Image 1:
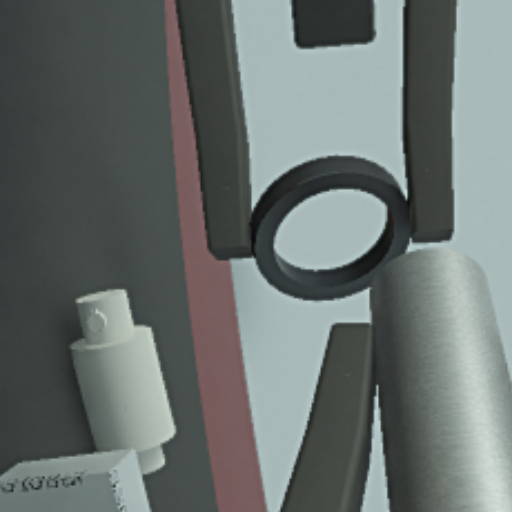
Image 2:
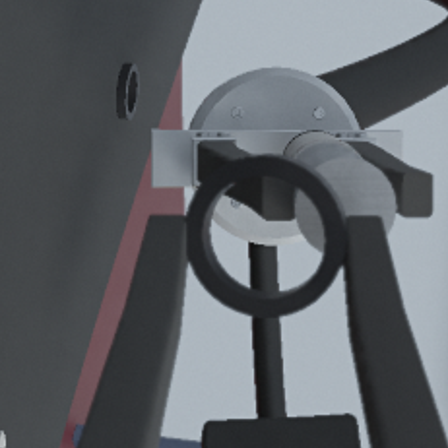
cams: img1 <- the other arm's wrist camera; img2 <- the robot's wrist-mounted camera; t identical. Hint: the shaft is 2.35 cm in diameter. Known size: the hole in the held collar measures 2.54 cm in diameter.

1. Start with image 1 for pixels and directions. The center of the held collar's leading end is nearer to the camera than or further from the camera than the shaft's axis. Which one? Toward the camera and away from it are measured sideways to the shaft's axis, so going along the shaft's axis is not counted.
nearer
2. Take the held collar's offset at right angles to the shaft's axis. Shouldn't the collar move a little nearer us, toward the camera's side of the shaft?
No
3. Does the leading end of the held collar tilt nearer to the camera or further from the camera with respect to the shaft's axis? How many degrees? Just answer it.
1° further
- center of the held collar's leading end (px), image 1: (335, 240)
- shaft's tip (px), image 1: (428, 293)
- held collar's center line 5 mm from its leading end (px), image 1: (329, 225)
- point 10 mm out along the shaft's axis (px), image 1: (423, 259)
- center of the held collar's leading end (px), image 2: (268, 233)
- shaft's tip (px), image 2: (345, 208)
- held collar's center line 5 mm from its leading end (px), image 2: (263, 237)
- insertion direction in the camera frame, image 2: [-0.03, -0.04, 1.00]
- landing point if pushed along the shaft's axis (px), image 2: (268, 222)
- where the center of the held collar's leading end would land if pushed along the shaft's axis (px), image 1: (337, 288)
